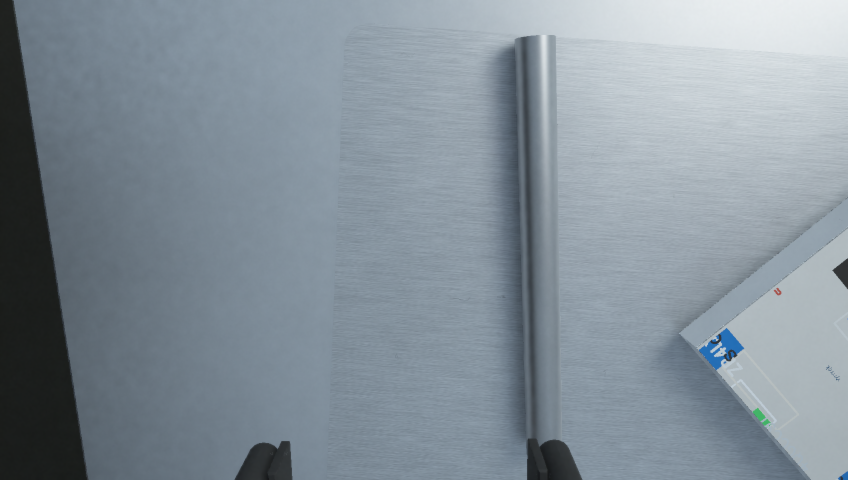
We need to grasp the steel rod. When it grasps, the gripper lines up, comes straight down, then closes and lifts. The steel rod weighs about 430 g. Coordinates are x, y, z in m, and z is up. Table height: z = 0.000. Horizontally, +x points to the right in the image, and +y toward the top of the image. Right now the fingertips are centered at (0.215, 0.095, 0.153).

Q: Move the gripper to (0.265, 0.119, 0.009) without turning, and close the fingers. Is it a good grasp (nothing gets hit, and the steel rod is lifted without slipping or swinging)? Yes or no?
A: Yes
